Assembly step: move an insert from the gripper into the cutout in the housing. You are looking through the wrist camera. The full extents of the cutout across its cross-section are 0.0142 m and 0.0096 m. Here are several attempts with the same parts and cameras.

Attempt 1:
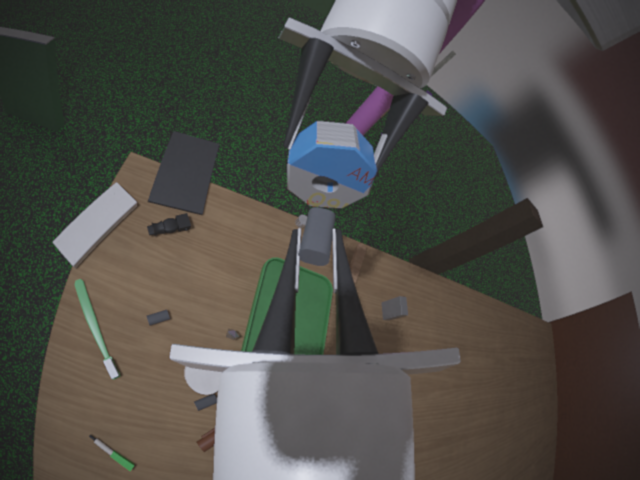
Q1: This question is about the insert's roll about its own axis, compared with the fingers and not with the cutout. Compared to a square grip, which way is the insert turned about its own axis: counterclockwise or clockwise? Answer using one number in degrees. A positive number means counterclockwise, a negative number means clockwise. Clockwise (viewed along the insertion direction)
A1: -11.4
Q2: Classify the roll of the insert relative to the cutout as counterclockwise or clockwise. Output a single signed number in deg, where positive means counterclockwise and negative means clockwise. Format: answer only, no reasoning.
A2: 16.2
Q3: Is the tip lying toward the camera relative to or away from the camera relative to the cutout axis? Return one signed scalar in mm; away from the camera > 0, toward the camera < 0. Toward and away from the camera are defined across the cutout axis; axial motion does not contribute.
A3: 3.4
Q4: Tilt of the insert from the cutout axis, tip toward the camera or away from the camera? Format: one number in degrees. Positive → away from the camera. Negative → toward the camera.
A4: 12.4
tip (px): (321, 215)
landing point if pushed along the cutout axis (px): (322, 188)
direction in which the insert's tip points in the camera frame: [0.13, -0.69, 0.71]

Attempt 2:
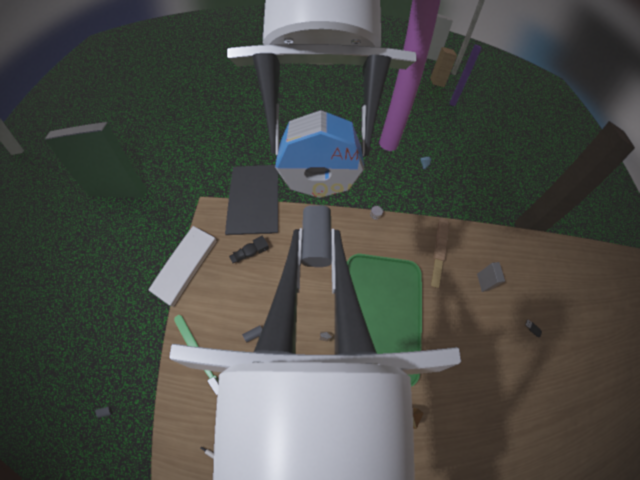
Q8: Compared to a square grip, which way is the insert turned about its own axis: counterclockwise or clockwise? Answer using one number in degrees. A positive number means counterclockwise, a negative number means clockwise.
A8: 0.0
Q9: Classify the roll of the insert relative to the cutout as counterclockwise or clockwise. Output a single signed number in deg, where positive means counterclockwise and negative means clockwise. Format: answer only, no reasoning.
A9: 0.0
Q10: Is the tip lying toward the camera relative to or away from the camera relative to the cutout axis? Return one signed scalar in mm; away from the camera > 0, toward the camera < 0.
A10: 0.0
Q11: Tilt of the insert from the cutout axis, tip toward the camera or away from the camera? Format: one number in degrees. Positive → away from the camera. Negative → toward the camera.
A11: 0.0
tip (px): (317, 211)
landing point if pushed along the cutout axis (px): (317, 173)
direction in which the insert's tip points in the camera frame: [0.01, -0.83, 0.55]

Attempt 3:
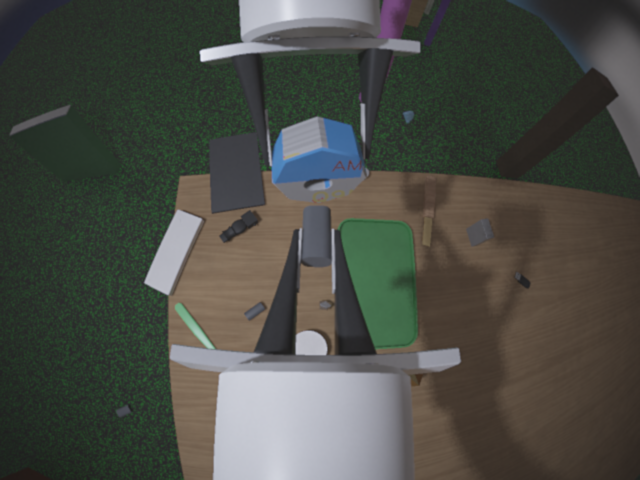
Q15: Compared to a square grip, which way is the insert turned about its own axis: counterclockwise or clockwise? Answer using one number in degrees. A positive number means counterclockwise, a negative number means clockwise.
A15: 0.0
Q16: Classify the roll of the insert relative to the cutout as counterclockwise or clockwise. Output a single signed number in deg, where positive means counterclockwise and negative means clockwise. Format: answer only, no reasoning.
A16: 0.0
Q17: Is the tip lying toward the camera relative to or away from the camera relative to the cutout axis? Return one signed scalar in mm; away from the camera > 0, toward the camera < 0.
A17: 0.0
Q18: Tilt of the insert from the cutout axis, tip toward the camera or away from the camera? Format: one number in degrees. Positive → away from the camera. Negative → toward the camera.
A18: 11.8
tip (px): (317, 211)
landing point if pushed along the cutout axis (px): (314, 185)
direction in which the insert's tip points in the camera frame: [0.01, -0.83, 0.55]

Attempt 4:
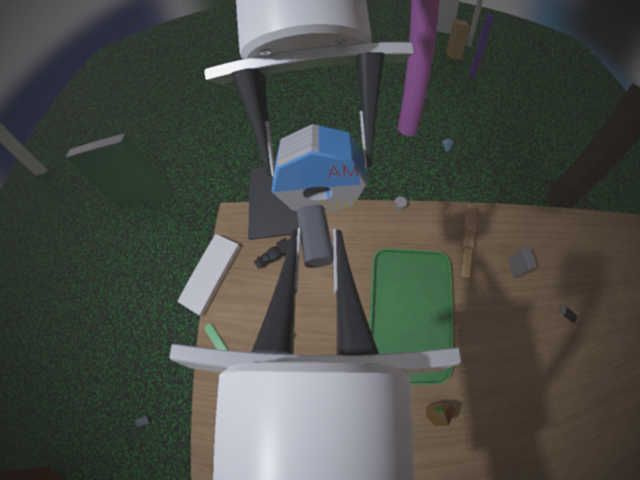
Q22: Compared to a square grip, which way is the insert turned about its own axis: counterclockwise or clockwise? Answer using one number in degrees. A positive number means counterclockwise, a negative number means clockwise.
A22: 3.9
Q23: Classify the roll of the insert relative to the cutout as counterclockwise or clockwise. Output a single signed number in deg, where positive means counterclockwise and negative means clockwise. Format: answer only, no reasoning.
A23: -4.5
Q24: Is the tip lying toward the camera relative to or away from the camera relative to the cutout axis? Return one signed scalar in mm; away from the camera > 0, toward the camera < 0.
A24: 0.4
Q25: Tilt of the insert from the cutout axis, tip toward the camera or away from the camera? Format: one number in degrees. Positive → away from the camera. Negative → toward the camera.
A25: 1.2
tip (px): (310, 210)
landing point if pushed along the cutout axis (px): (311, 193)
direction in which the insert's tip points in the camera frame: [-0.15, -0.84, 0.52]

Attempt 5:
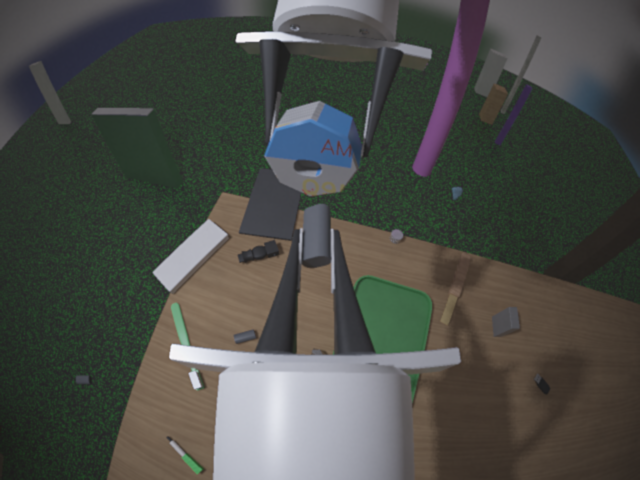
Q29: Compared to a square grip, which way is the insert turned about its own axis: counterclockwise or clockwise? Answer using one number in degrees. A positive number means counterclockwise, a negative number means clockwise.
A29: 28.9
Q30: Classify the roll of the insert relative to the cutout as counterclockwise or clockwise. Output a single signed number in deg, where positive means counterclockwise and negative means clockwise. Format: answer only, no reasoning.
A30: 28.9
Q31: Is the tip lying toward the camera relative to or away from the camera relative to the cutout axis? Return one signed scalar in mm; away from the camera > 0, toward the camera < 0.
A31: 9.1
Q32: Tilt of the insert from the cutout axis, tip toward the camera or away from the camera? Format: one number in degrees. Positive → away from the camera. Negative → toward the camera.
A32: -1.0
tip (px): (317, 211)
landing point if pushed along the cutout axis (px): (324, 187)
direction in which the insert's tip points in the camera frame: [0.01, -0.83, 0.55]

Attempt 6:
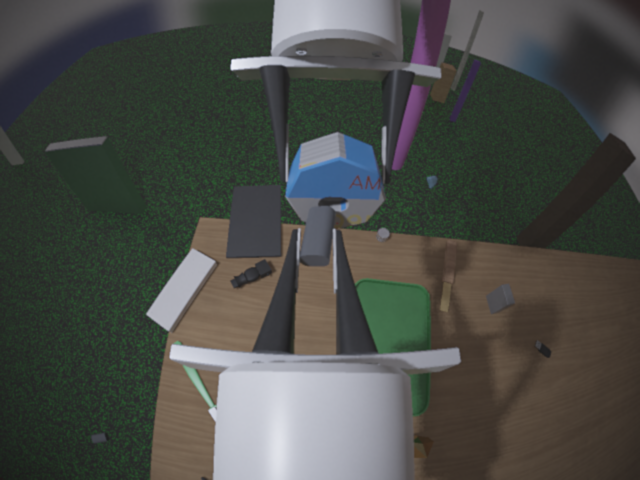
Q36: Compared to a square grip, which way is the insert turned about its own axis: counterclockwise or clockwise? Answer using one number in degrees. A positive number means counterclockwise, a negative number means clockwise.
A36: 12.4
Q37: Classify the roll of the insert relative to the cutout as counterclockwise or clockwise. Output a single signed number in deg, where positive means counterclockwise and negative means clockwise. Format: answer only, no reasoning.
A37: 12.4
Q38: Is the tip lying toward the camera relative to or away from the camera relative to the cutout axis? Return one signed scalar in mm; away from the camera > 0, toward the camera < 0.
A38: 3.4
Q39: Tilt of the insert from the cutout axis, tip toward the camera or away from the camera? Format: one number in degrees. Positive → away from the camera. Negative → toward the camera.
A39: 0.3
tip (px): (322, 212)
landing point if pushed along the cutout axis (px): (322, 209)
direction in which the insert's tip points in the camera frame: [0.13, -0.79, 0.60]

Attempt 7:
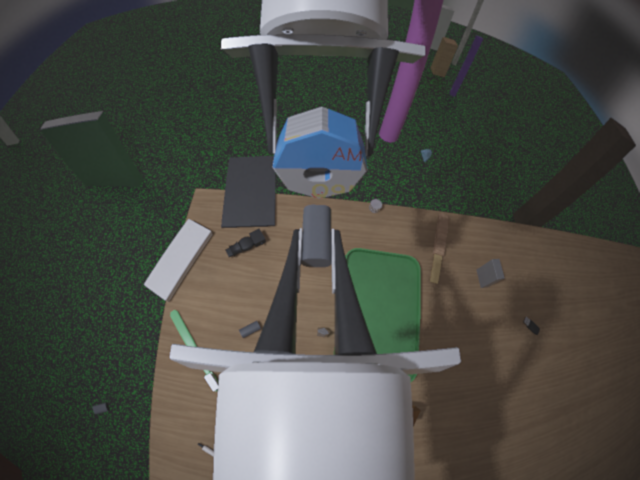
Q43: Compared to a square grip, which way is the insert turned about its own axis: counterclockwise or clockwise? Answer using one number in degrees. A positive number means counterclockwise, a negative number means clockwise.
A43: 0.0
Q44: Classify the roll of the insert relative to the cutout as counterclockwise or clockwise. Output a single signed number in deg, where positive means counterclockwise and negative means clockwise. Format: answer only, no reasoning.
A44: 0.8
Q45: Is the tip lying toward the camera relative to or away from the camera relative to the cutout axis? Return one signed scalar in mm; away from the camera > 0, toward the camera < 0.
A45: 4.9
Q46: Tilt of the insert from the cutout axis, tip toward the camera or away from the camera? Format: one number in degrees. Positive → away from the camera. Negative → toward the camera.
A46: -0.8
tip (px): (317, 210)
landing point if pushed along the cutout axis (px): (317, 181)
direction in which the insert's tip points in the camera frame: [0.01, -0.86, 0.51]

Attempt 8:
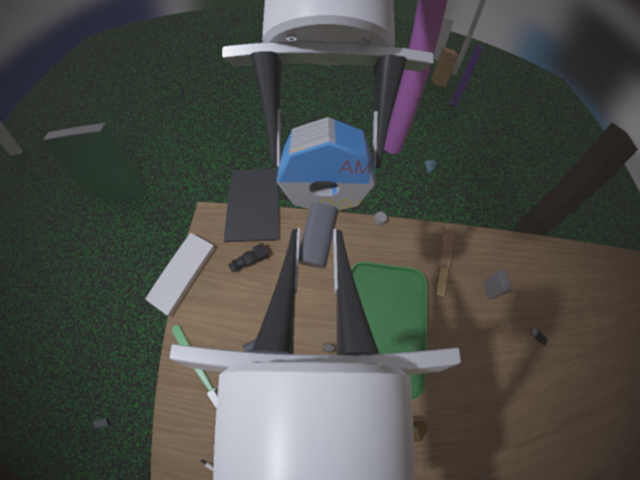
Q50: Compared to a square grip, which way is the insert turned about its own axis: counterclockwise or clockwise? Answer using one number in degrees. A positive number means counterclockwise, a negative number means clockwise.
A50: -0.4
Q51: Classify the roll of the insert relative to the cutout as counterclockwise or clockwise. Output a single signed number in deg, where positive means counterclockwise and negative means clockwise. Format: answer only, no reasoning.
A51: -2.2
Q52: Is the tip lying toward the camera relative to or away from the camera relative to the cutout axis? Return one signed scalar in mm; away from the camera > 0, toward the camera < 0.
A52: 3.1
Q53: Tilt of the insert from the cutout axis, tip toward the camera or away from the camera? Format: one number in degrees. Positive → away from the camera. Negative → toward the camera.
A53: -16.2
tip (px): (324, 207)
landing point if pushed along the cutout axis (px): (324, 193)
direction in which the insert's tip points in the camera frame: [0.22, -0.93, 0.29]
